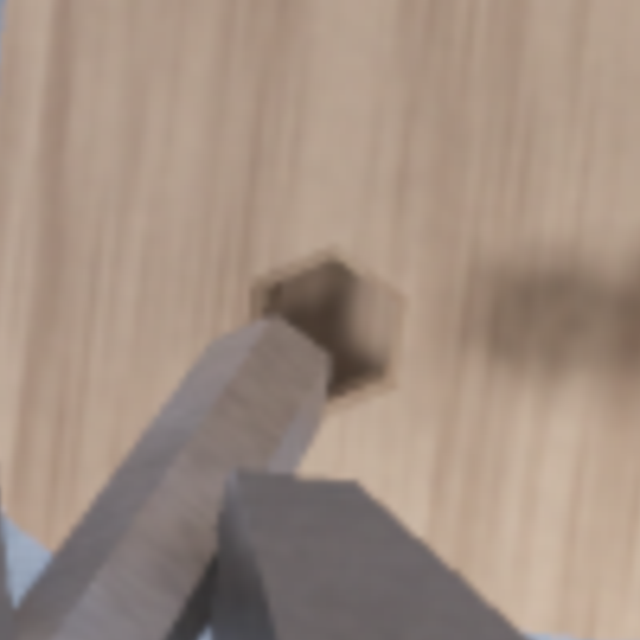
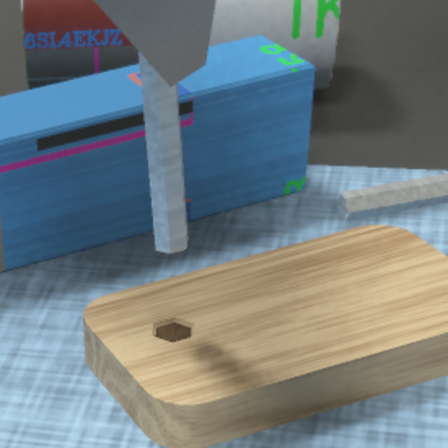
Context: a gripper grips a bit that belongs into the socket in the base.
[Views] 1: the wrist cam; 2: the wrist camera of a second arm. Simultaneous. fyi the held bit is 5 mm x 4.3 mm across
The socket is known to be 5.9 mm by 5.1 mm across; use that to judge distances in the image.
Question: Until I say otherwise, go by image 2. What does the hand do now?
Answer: Tilt the bit's back end 5 degrees right and 2 degrees to the far side, pivoting on its leading end. Then slide it straight in.
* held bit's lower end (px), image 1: (268, 380)
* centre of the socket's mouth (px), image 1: (325, 333)
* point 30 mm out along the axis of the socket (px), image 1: (222, 444)
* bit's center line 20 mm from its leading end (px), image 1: (180, 515)
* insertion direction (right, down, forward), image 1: [0.24, -0.10, 0.96]
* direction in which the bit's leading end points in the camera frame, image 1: [0.26, -0.18, 0.95]
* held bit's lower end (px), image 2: (171, 246)
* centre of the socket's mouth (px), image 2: (173, 329)
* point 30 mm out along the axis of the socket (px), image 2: (176, 132)
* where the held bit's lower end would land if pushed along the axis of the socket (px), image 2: (170, 328)
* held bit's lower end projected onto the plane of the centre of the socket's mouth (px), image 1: (310, 335)
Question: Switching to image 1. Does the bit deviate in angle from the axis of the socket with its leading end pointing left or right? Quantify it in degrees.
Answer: right, 1 degree
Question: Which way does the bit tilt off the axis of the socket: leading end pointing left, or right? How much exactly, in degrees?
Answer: right, 1 degree
